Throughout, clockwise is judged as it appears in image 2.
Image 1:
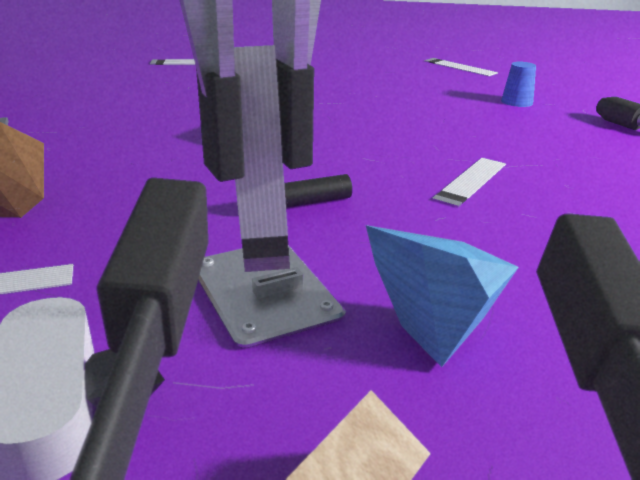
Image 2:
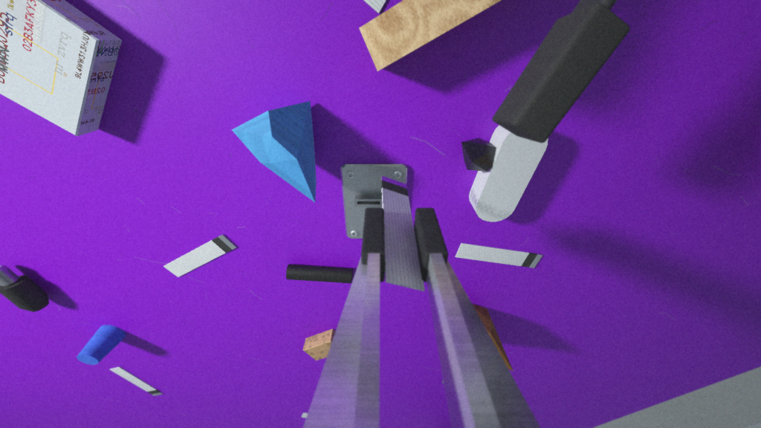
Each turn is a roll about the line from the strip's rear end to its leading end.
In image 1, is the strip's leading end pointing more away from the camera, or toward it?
Away
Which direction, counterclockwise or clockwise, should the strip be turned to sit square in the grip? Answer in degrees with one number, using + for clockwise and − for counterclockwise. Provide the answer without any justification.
-22
